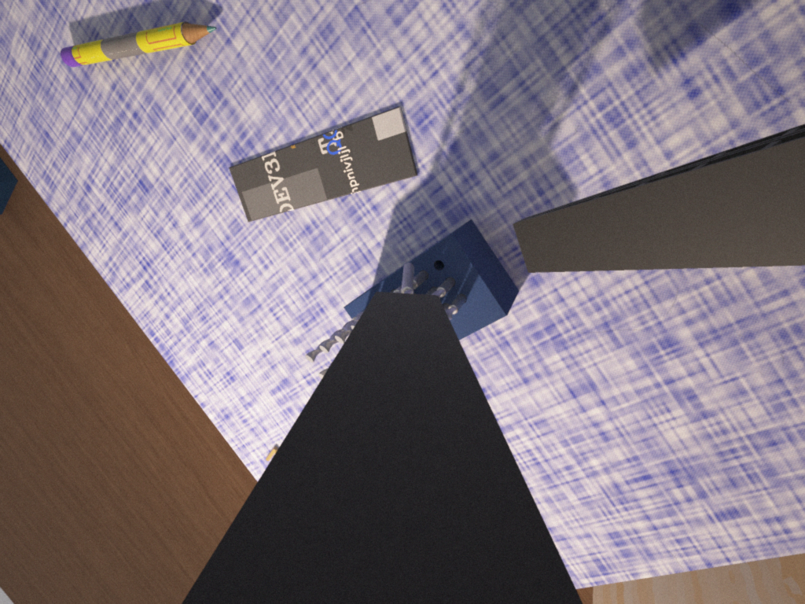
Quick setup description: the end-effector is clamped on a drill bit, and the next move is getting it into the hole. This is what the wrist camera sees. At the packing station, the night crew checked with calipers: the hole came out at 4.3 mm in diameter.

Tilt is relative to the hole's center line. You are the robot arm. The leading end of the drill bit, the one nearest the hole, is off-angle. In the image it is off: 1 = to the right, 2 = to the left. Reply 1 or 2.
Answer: 2
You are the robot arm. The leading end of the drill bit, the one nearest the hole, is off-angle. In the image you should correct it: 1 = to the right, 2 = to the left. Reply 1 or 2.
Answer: 1
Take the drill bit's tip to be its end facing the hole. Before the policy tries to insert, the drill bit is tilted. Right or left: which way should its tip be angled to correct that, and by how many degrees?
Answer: Right, 21 degrees
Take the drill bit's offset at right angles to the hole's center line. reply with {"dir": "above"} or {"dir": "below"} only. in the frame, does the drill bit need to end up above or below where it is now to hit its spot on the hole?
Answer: {"dir": "below"}
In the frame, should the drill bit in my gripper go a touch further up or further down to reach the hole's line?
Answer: down
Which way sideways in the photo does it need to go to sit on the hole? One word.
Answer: right
